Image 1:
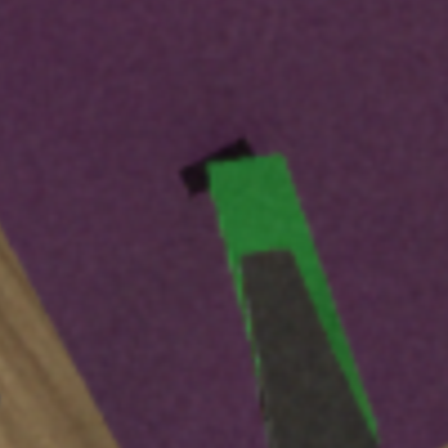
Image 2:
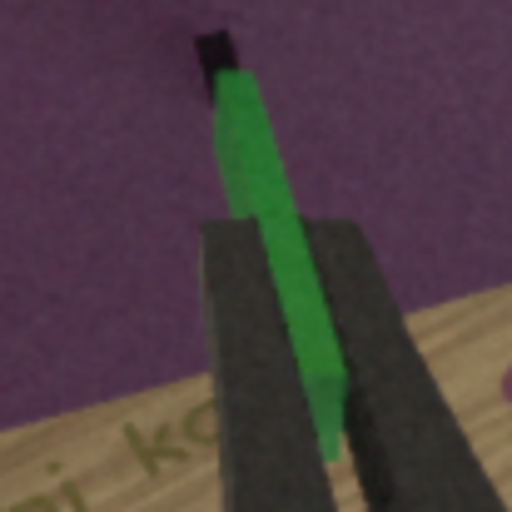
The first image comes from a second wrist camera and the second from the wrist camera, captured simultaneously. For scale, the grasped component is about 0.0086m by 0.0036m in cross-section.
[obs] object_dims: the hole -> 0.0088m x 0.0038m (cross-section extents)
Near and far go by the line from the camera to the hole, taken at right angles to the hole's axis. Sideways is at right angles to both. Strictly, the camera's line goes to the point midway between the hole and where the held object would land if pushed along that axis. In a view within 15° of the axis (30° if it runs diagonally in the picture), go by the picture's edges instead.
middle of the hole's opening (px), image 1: (219, 167)
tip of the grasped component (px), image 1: (246, 173)
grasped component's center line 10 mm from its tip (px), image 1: (261, 221)
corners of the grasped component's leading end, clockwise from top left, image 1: (207, 164), (282, 154), (285, 181), (211, 192)
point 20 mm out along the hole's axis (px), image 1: (264, 247)
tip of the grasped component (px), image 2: (232, 108)
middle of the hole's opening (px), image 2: (220, 67)
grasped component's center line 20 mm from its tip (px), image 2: (264, 221)
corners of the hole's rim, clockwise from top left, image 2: (193, 40), (228, 29), (246, 94), (212, 105)
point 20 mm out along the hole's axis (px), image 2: (268, 194)
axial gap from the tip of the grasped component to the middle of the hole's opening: 3.8 mm
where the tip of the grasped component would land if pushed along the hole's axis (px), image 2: (224, 85)
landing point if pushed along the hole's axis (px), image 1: (238, 159)
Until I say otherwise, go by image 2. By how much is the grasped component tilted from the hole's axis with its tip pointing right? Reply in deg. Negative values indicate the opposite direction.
+3
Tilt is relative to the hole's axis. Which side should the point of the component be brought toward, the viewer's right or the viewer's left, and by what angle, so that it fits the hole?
The viewer's left, 3°
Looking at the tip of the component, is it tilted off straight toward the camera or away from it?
Away
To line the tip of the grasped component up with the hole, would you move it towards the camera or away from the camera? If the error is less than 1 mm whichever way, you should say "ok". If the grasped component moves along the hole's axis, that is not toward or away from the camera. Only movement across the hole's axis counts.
towards
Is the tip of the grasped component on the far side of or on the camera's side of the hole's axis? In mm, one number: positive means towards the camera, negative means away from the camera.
-2.4
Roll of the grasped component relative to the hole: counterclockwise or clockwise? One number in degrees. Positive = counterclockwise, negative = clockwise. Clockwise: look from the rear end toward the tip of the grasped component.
-17
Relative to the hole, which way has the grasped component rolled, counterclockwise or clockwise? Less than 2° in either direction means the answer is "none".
clockwise
